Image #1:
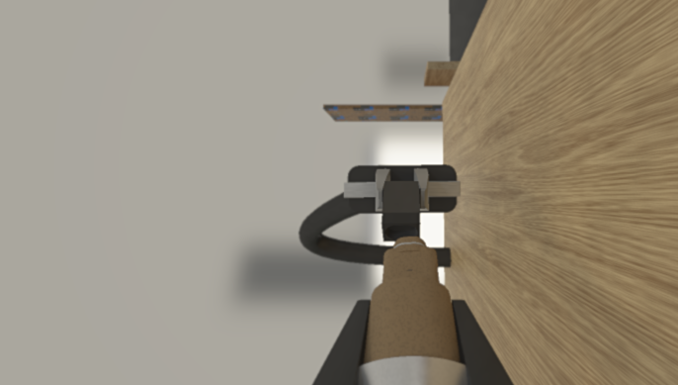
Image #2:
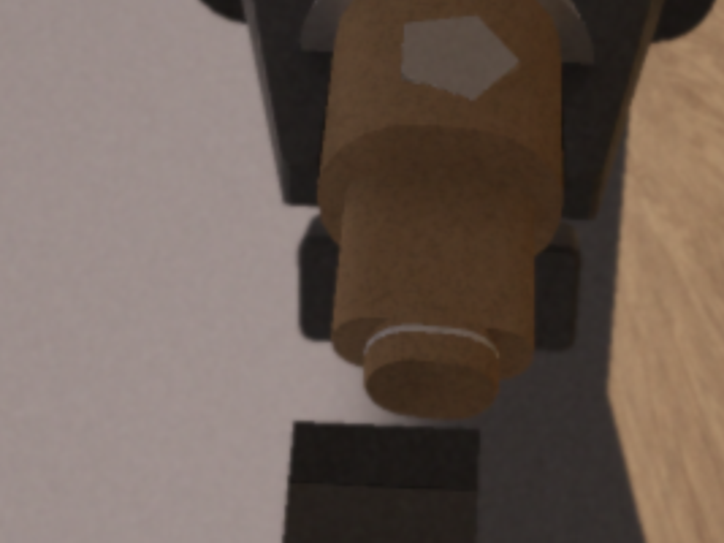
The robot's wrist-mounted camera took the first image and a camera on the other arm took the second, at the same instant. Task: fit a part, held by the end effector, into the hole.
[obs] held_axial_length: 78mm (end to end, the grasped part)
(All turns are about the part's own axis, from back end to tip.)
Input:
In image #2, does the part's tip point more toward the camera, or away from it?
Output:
Toward
